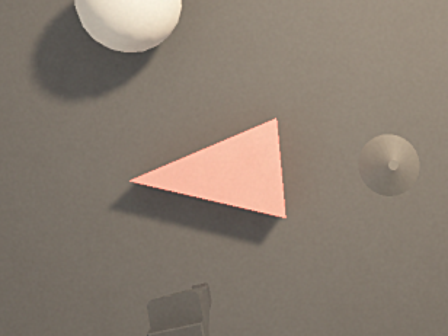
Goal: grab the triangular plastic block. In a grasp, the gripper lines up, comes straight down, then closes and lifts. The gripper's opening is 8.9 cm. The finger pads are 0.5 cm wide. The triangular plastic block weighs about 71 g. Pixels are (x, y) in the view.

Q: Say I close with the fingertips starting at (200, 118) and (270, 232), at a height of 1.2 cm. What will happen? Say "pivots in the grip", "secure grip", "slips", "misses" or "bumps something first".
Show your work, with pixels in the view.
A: Way in: clear.
The fingers overlap it by 1.4 cm from their tips.
Width at the pads: 5.1 cm
Once gripped, the pads press on it about 20° from head-on.
Weight: about 71 g
Center of mass: (231, 171), 0.8 cm horizontally from the middle of where it's gripped
The pads can hold that.
Answer: secure grip
